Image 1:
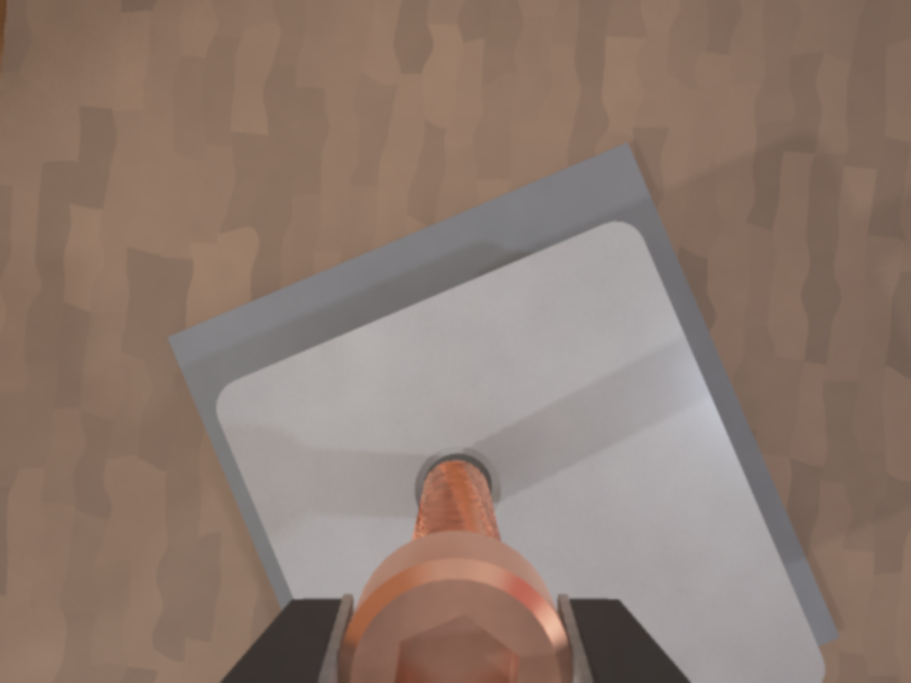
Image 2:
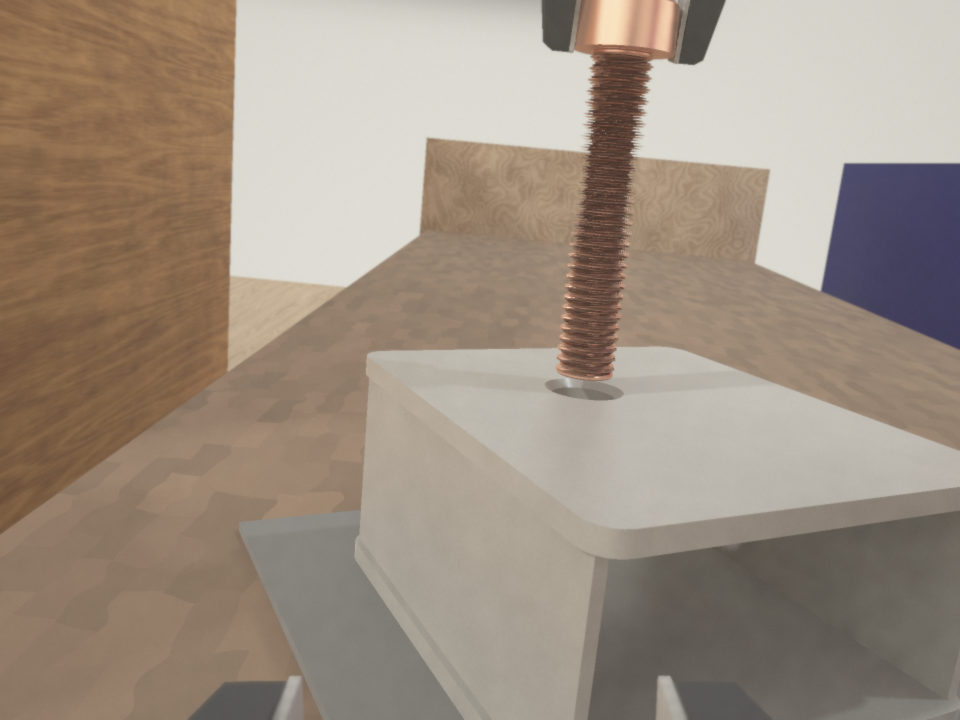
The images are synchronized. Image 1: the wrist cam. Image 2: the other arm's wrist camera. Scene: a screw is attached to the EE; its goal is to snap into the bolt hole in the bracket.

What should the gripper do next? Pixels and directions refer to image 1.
It's lined up and straight, so guide it straight in.
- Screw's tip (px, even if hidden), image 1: (456, 492)
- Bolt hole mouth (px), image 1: (457, 489)
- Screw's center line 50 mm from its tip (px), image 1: (455, 554)
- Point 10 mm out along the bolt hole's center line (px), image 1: (458, 498)
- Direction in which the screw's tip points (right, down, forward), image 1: [0.00, 0.01, 1.00]
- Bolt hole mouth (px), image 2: (584, 389)
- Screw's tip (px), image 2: (584, 373)
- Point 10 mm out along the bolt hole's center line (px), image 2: (588, 352)
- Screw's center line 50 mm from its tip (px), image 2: (607, 183)
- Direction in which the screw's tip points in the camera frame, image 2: [-0.09, 0.97, 0.23]
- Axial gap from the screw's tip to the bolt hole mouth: 0.004 m
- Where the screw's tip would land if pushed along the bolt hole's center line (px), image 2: (582, 388)
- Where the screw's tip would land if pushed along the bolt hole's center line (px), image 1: (456, 488)
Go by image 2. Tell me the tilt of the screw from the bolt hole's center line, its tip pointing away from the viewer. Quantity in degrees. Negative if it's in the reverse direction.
0
